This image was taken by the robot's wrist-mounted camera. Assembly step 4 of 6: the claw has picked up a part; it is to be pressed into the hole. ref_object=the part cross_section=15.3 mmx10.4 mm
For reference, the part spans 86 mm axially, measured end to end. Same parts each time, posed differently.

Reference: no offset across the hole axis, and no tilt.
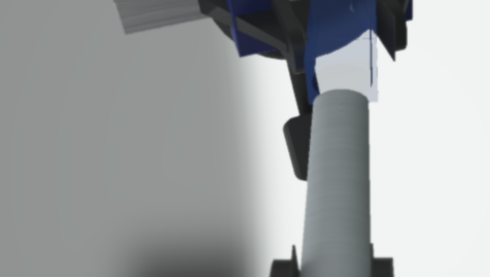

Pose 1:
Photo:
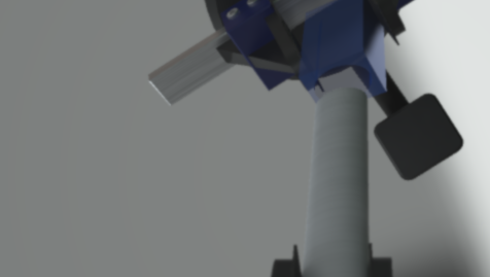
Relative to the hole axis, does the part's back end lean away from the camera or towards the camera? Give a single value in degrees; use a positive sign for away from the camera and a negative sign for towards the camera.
0

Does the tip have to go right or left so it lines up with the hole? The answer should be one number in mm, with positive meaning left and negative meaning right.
0
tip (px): (341, 104)

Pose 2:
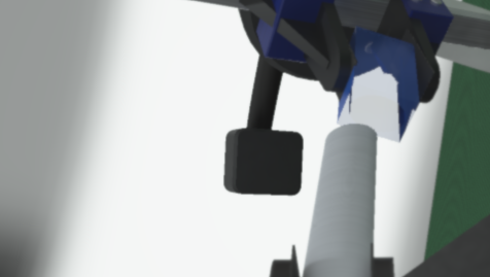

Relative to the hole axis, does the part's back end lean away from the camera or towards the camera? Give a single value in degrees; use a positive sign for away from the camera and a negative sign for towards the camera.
-7

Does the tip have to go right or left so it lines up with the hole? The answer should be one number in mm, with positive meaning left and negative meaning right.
-8
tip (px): (351, 140)

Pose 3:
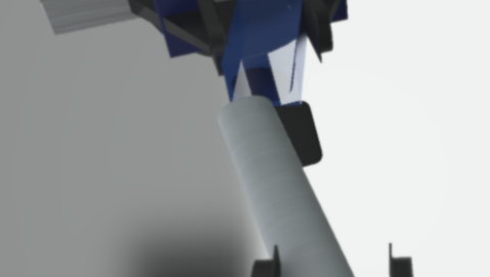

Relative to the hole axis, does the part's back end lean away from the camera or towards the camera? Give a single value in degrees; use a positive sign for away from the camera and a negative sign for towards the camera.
-6

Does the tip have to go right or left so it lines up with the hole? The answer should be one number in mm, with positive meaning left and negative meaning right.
-3
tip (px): (245, 112)

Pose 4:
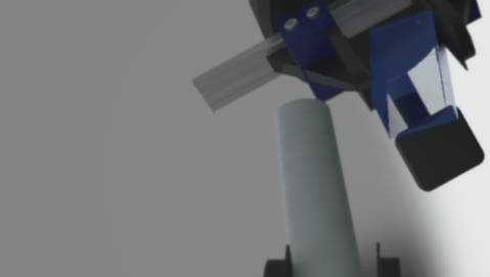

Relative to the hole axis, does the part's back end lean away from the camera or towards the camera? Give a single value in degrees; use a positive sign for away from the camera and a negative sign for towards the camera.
-4

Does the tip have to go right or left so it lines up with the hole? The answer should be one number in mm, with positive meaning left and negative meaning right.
-31
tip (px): (303, 114)

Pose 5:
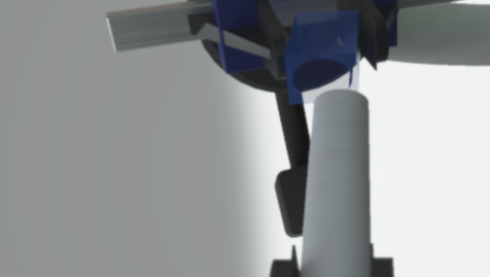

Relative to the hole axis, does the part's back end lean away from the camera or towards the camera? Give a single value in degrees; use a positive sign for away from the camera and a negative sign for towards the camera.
11

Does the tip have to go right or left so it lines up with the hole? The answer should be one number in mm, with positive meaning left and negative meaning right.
6
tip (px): (341, 104)

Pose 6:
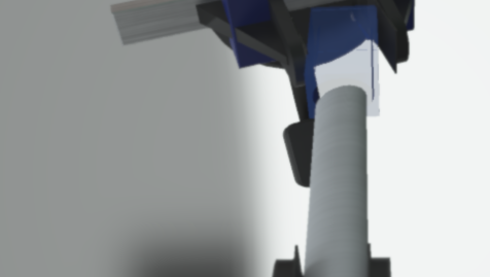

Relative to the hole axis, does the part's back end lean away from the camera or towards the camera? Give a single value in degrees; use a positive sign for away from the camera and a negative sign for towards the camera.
0

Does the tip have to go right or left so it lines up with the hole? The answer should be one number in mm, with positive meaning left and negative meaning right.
0
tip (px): (341, 102)

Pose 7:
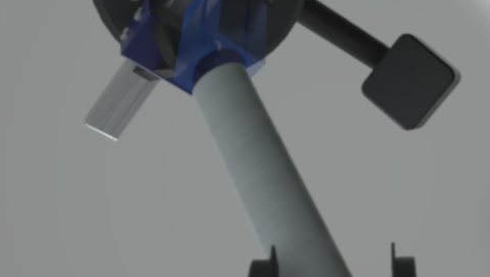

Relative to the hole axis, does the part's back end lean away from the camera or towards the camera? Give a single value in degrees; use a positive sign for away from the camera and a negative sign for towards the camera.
6

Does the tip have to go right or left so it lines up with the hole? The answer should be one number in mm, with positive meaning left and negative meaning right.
0
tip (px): (219, 82)
